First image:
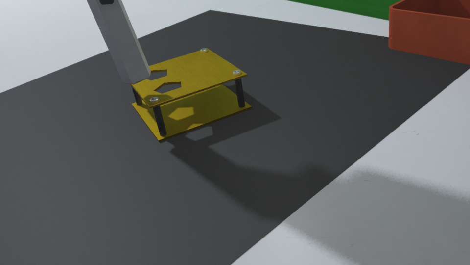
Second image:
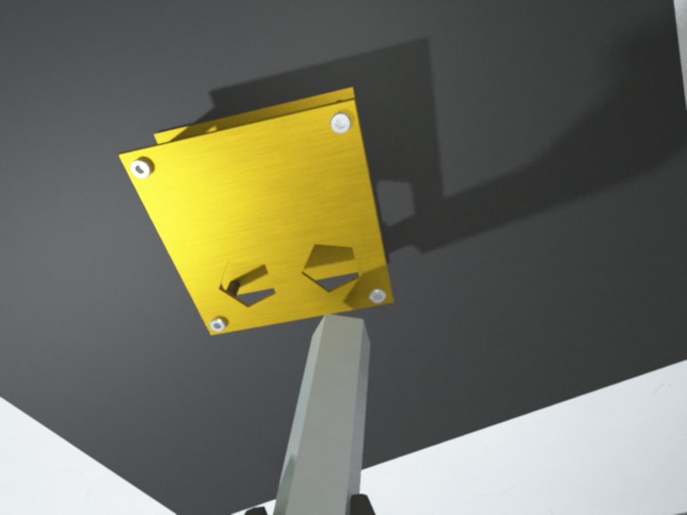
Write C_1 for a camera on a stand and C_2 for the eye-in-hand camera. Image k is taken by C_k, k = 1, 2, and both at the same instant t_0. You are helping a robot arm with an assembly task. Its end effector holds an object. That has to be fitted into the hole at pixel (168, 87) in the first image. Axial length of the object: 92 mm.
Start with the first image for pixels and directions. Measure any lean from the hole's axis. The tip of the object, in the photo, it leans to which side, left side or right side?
right

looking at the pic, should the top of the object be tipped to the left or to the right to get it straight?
right

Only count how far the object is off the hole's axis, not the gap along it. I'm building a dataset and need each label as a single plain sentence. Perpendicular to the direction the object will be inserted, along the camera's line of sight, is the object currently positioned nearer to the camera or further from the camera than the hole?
It is positioned nearer to the camera.

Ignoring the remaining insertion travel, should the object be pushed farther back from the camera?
Yes.

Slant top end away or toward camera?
toward

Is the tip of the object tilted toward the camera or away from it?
toward
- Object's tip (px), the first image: [139, 79]
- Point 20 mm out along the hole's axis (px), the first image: [162, 61]
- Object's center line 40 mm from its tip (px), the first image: [115, 23]
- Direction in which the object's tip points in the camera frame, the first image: [0.30, 0.86, 0.41]
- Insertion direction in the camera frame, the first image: [0.15, 0.85, 0.50]
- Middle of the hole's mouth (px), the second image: [331, 267]
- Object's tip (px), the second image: [342, 331]
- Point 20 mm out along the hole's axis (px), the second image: [329, 301]
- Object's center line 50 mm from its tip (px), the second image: [320, 482]
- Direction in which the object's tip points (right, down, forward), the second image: [0.11, -0.61, 0.78]
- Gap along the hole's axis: 12.6 mm
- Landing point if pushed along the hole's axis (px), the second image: [342, 309]
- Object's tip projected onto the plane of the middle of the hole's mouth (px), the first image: [143, 95]
